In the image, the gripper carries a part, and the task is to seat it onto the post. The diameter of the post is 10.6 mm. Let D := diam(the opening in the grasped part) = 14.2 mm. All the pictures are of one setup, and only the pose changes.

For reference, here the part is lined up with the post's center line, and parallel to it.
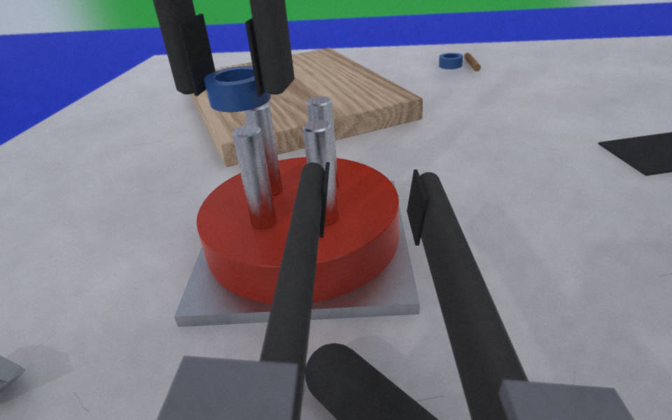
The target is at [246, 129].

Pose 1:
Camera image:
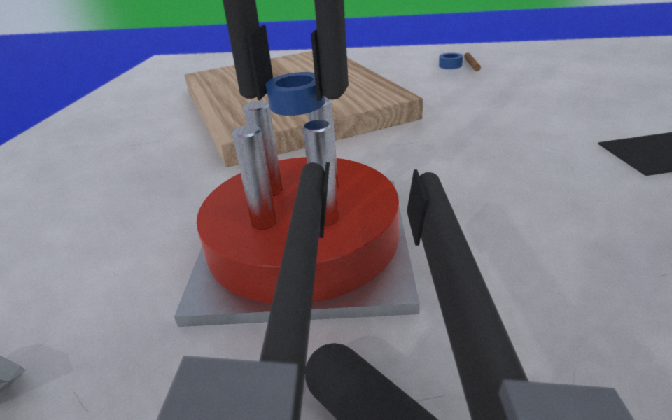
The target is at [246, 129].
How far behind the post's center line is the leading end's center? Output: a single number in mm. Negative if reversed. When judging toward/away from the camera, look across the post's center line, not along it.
9.3
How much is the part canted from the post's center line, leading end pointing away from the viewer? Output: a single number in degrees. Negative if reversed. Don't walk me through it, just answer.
0
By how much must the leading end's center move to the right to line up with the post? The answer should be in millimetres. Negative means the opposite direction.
-20.4
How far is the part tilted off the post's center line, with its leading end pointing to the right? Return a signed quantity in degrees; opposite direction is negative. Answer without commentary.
1
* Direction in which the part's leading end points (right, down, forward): [0.10, 0.83, 0.55]

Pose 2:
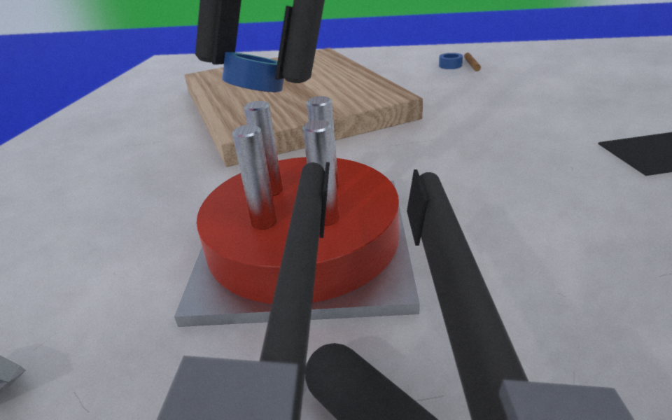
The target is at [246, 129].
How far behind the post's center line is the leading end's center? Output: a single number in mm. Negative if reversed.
4.9
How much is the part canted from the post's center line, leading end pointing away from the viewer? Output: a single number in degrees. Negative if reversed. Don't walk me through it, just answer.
-8
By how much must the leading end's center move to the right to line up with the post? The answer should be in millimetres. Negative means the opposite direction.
-5.1
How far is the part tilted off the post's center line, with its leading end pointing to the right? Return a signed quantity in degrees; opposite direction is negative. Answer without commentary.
-18
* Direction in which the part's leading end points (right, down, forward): [-0.20, 0.91, 0.36]

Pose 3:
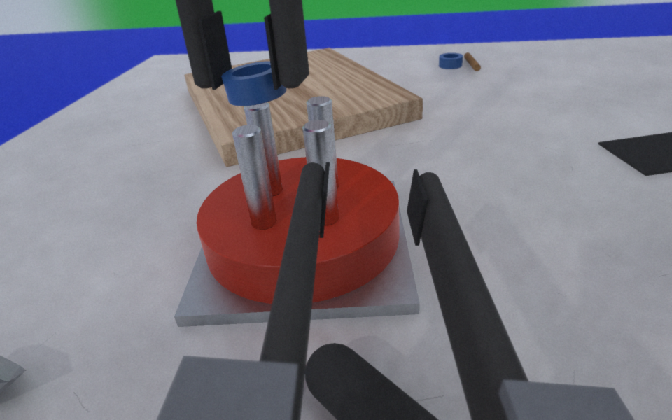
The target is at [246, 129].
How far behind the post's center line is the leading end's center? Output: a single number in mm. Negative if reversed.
4.4
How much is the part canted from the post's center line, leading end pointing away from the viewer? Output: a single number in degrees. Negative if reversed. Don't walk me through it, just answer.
-2
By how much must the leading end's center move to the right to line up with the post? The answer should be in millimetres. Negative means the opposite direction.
-6.3
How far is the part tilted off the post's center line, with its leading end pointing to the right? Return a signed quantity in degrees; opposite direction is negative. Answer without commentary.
4
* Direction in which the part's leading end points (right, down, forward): [0.15, 0.84, 0.52]

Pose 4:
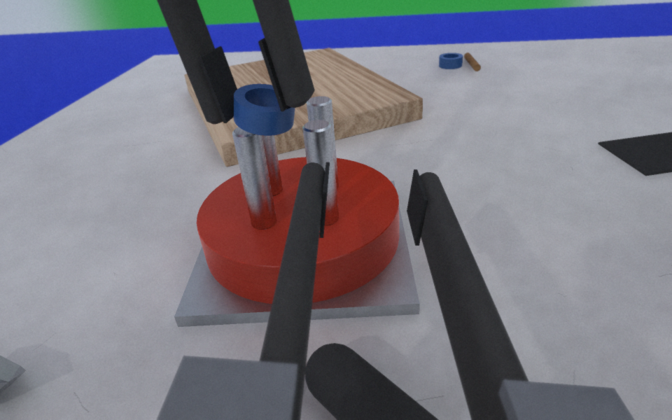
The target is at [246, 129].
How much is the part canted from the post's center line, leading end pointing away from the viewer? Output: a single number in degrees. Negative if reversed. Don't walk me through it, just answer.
9
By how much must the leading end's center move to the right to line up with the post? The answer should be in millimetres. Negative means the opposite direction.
-6.8
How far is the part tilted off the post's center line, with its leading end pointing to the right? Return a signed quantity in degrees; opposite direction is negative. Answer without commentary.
-11
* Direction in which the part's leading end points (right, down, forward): [-0.15, 0.77, 0.62]

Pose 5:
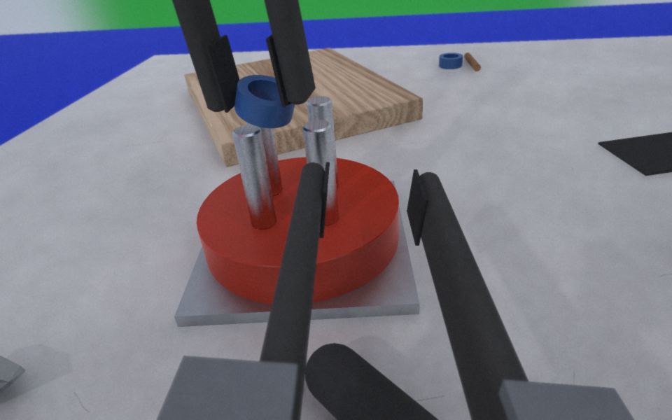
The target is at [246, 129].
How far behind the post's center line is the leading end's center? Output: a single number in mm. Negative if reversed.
4.8
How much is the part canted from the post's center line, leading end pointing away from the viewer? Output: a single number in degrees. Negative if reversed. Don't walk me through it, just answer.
13
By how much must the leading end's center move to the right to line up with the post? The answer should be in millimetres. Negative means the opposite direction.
-7.4
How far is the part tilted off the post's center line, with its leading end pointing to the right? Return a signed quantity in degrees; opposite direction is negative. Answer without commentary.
-17
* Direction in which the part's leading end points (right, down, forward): [-0.25, 0.72, 0.65]
